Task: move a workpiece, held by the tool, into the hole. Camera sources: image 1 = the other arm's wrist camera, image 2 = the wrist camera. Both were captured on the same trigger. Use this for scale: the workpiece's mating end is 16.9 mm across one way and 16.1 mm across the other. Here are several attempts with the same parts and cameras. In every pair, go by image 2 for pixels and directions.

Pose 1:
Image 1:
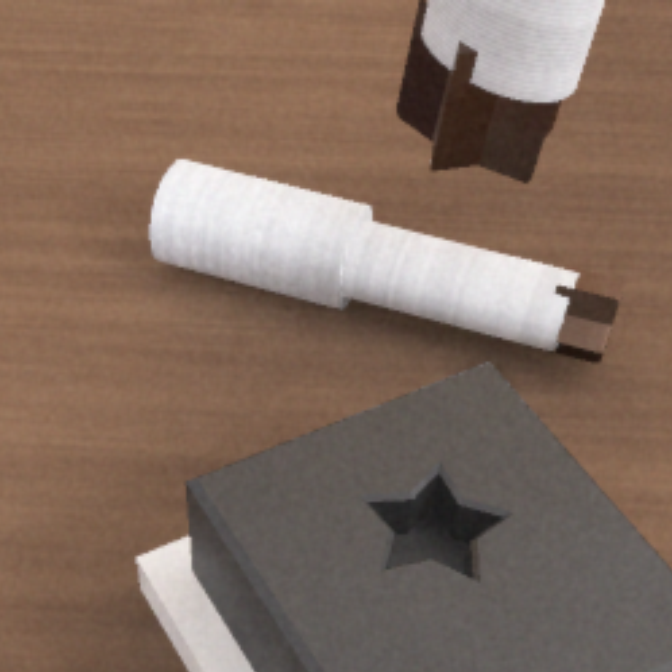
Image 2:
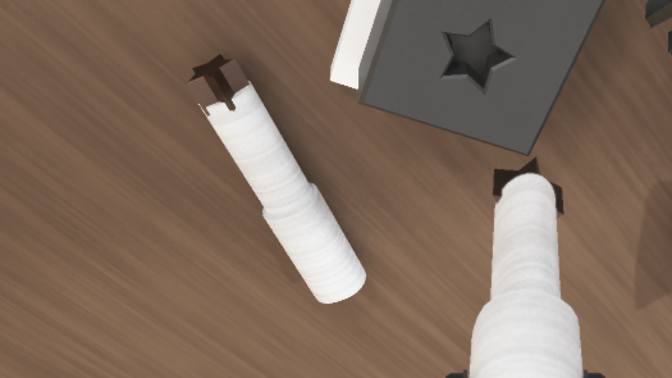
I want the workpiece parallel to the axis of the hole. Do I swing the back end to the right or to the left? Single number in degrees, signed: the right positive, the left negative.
+7
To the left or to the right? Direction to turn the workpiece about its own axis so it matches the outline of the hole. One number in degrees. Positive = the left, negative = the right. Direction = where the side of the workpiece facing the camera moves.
-6
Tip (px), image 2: (524, 186)
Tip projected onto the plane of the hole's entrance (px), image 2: (494, 57)
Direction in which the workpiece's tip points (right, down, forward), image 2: [0.01, -0.64, 0.77]

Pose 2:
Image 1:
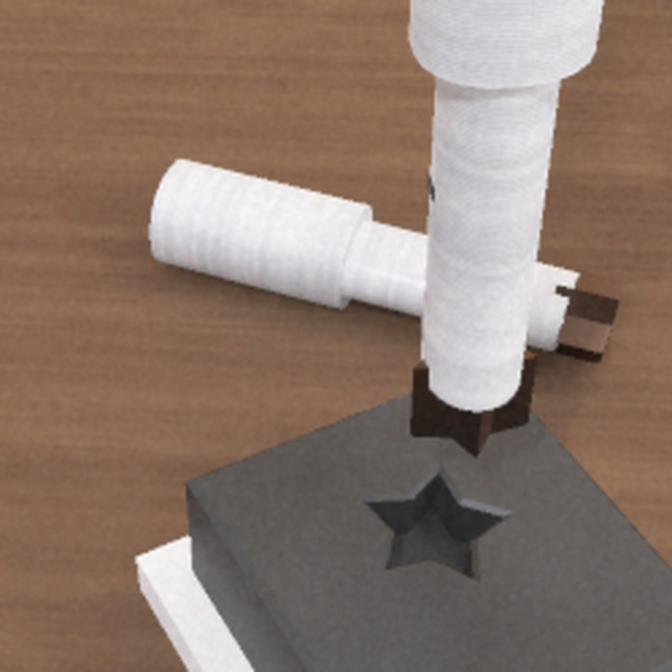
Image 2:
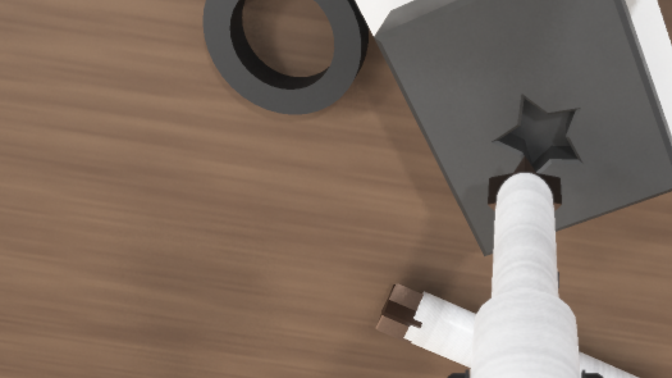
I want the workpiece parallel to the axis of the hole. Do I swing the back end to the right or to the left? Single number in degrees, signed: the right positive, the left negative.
-3
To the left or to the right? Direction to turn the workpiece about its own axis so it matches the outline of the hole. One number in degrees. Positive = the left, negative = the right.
+23
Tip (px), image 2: (524, 186)
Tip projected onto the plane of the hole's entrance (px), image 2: (527, 157)
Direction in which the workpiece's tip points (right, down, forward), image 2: [0.01, -0.64, 0.77]

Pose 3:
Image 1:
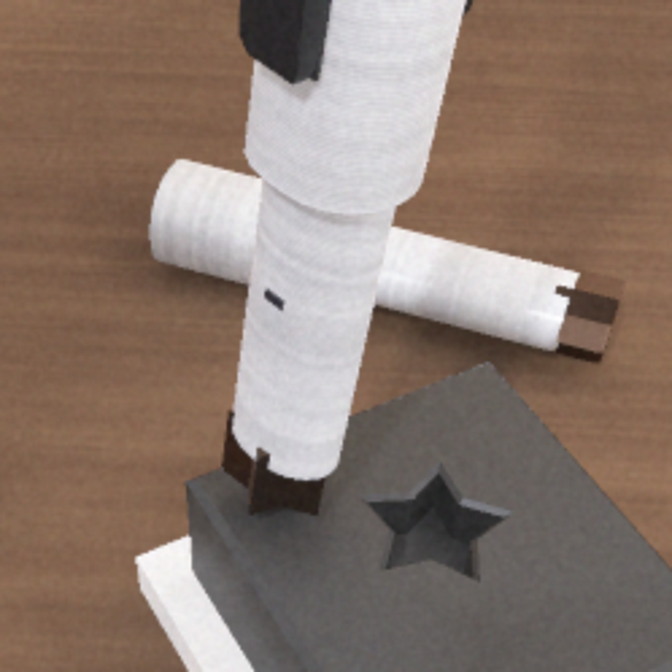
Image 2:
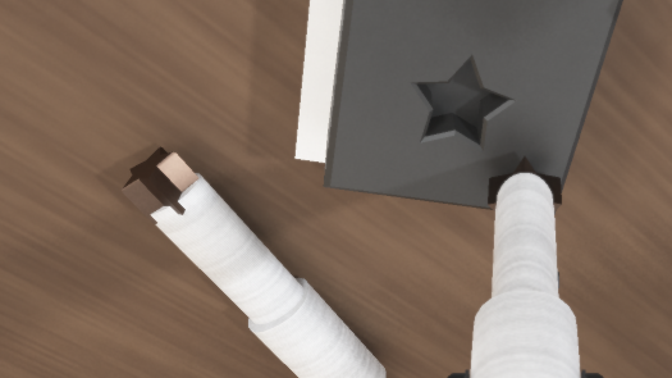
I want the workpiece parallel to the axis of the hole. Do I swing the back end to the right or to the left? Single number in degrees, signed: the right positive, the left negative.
+7
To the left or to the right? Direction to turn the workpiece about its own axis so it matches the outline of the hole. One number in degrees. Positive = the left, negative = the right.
-14
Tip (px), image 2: (524, 186)
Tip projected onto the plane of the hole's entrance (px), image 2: (523, 180)
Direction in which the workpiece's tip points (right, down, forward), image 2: [0.01, -0.64, 0.77]

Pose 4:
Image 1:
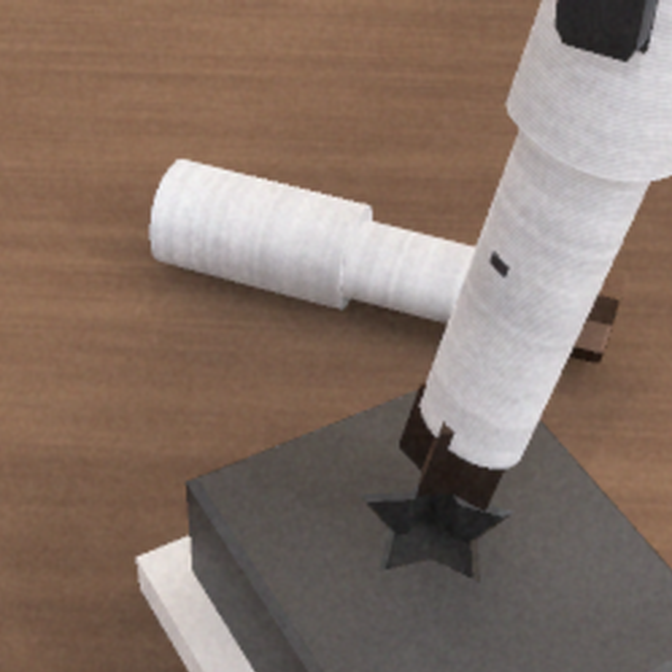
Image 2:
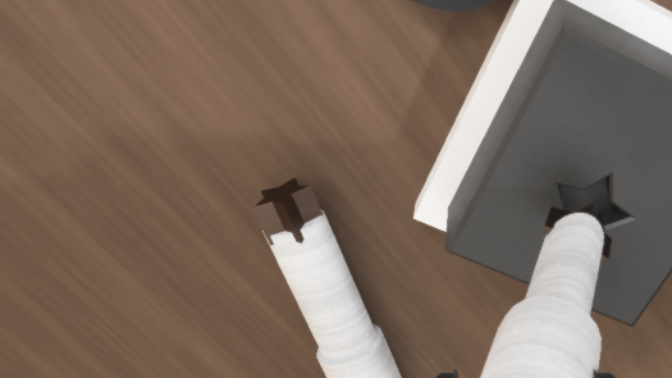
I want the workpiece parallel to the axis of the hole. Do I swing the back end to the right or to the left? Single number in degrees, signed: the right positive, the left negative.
+10
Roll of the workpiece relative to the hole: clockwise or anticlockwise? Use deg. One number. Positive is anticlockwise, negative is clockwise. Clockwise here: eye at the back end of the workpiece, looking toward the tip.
+1
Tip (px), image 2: (576, 230)
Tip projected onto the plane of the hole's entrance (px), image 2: (573, 214)
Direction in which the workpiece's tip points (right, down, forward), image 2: [0.17, -0.50, 0.85]
